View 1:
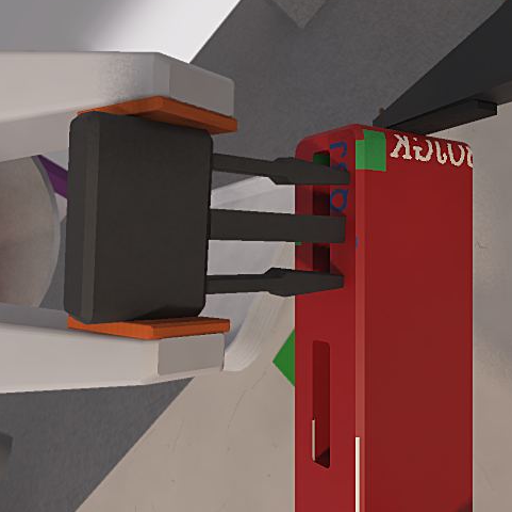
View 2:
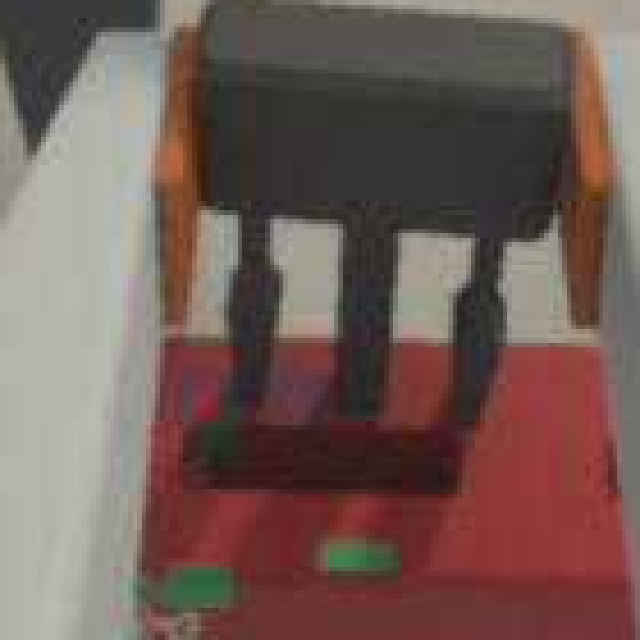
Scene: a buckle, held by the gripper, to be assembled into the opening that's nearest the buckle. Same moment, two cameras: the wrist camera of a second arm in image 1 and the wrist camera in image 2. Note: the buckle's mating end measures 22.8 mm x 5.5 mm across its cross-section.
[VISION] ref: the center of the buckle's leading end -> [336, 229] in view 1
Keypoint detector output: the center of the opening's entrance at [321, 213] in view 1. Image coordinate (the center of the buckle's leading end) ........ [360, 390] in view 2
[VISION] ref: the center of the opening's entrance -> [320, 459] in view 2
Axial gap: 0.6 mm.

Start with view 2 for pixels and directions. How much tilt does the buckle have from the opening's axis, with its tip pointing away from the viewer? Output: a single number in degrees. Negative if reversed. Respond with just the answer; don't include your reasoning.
-6

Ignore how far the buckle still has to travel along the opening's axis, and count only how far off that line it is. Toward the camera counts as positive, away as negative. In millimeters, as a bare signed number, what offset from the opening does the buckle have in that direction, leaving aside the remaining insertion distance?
-6.3

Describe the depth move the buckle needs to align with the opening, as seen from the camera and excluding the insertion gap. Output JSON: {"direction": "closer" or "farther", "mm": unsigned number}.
{"direction": "closer", "mm": 6.3}

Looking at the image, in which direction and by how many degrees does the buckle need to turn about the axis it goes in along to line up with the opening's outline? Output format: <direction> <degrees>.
counterclockwise 5

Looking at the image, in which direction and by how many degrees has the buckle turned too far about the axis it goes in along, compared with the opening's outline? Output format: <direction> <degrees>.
clockwise 5

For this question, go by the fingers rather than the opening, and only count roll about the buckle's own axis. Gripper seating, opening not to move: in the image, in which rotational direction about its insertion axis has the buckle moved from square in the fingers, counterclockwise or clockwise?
Clockwise

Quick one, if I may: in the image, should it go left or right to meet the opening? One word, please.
left

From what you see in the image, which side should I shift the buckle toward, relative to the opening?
The left

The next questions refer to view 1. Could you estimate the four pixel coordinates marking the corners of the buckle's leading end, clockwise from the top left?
[330, 172], [350, 171], [343, 288], [323, 284]

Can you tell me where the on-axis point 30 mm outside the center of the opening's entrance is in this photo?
[158, 204]

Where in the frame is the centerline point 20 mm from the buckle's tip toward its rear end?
[239, 224]

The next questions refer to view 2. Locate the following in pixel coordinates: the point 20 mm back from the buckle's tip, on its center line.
[370, 247]

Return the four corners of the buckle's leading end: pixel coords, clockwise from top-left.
[245, 350], [481, 374], [479, 430], [237, 406]

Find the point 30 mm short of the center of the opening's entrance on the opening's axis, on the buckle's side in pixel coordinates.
[333, 277]

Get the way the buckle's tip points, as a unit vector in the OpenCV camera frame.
[-0.02, 0.73, 0.68]

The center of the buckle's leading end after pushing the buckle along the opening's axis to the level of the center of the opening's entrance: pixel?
[359, 393]

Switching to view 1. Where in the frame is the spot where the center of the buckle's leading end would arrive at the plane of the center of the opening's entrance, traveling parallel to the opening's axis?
[339, 229]

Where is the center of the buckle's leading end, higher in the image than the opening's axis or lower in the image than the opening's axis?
Lower

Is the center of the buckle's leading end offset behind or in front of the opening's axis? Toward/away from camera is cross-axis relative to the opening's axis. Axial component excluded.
In front
